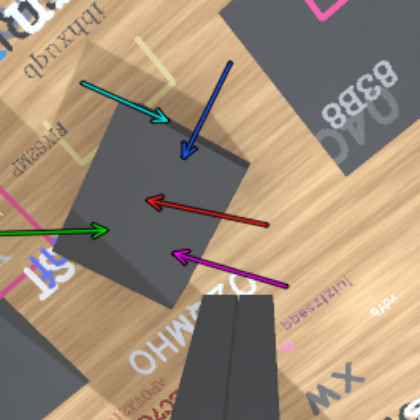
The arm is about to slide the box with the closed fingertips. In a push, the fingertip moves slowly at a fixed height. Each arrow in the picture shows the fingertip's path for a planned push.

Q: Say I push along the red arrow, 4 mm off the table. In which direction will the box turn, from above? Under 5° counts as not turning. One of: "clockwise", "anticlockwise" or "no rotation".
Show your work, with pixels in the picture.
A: The push goes from (266, 225) to (148, 200).
In the picture, it goes mostly left.
The center of mass is at (156, 204). Projected to the push's height, it's at (163, 200).
The push's line passes through the center of mass.
Pushing left, through the center of mass, slides it with almost no turn.
Answer: no rotation
